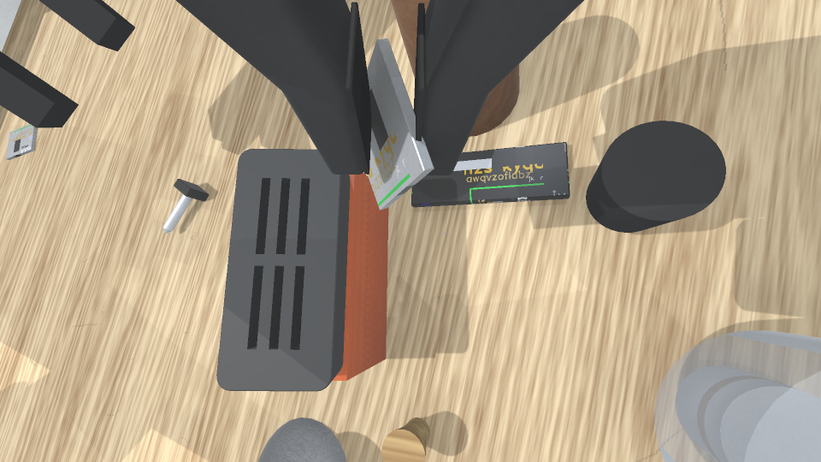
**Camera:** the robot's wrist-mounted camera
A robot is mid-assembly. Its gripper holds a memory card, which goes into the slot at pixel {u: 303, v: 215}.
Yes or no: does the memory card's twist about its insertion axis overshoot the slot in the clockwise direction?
No
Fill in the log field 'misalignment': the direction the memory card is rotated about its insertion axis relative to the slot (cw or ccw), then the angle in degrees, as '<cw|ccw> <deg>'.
ccw 21
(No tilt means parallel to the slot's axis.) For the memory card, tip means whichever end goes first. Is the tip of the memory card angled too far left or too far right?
Too far left
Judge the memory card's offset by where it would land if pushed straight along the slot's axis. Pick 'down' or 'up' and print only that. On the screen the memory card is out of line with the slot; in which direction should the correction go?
down
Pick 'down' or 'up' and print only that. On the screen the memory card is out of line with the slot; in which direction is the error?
up
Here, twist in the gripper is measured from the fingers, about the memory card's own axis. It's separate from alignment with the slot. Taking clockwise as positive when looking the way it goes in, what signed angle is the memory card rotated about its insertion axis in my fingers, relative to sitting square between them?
-21°
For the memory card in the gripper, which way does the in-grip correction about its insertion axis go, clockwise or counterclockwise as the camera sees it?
clockwise
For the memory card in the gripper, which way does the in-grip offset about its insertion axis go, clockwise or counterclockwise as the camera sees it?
counterclockwise
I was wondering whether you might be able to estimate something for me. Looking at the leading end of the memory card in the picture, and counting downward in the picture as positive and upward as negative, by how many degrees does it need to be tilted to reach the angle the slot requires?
+2°
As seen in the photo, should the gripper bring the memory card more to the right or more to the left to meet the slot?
It should bring it more to the left.
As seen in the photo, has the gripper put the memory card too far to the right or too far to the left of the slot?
It has put it too far to the right.
